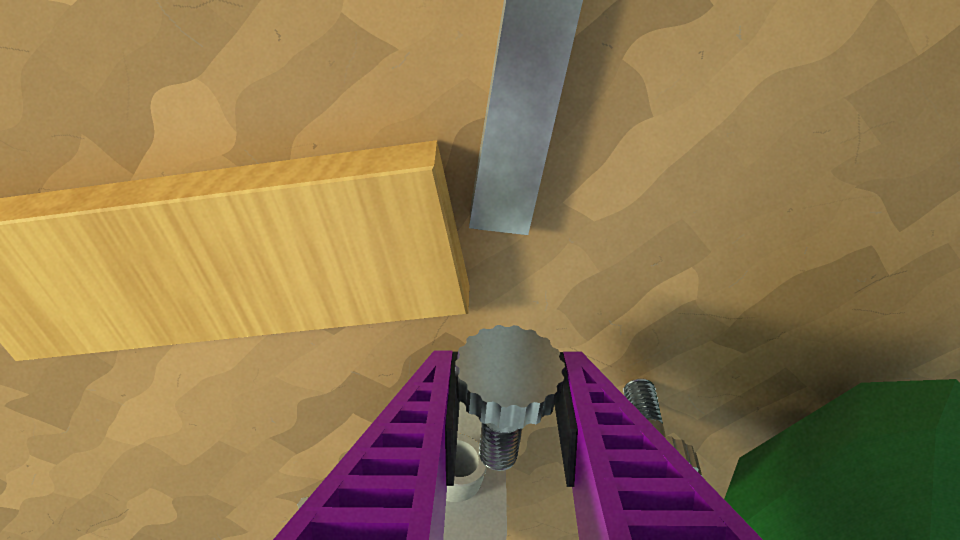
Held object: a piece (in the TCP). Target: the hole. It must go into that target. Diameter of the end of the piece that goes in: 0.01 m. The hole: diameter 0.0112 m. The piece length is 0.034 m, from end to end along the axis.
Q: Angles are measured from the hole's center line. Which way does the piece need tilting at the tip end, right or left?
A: Left
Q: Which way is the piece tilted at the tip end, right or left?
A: Right
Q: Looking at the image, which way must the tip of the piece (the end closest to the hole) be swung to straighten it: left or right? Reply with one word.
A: left
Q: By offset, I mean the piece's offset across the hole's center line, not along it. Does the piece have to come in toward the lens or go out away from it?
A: out
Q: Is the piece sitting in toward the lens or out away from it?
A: in
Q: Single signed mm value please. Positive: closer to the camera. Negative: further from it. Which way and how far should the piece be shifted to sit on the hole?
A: -0.7
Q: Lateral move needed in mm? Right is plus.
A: -9.4 mm
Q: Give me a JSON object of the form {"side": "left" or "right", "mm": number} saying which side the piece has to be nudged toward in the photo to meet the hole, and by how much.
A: {"side": "left", "mm": 9.4}
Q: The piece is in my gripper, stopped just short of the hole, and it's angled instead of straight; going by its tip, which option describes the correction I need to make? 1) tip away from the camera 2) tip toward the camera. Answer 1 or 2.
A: 2
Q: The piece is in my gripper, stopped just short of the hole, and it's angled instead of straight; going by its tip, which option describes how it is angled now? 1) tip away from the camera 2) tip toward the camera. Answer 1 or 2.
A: 1
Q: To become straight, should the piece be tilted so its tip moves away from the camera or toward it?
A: It should be tilted so its tip moves toward the camera.
